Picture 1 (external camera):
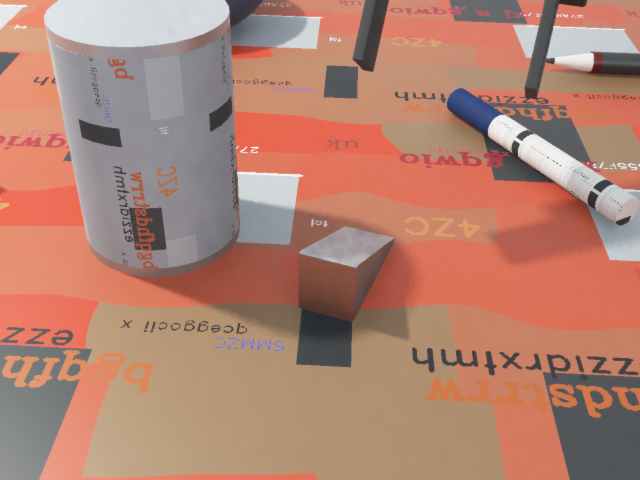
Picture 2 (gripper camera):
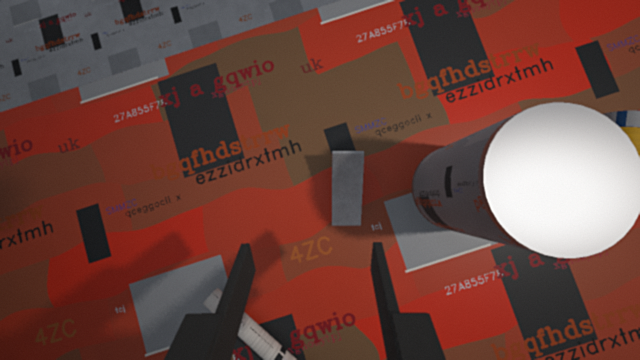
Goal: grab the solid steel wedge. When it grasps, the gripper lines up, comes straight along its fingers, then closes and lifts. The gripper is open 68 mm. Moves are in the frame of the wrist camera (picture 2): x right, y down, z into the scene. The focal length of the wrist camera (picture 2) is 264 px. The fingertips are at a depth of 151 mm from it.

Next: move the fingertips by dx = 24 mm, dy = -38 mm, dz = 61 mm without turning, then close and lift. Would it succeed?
No

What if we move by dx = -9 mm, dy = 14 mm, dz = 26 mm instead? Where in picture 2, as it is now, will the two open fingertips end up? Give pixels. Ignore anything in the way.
[249, 266] and [350, 265]

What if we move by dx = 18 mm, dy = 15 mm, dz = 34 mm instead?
[291, 264] and [388, 263]

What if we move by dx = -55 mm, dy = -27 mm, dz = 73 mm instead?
[210, 200] and [289, 199]

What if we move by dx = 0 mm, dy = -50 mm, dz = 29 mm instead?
[263, 171] and [363, 169]
